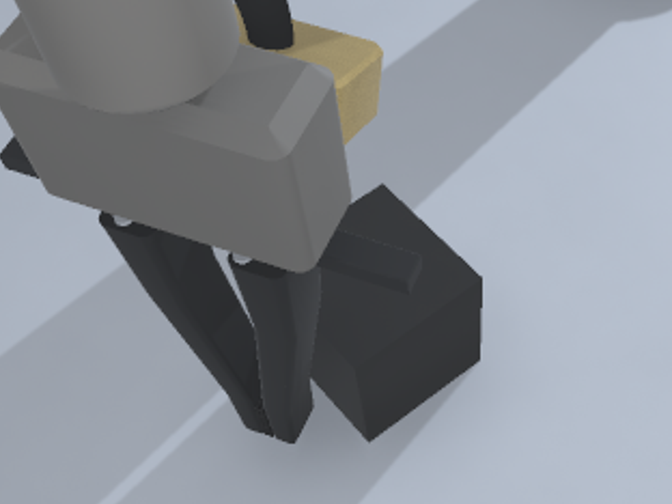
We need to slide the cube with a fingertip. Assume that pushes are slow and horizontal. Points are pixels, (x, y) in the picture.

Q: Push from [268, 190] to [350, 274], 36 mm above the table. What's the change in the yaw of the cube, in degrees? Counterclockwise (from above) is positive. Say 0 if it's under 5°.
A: 0
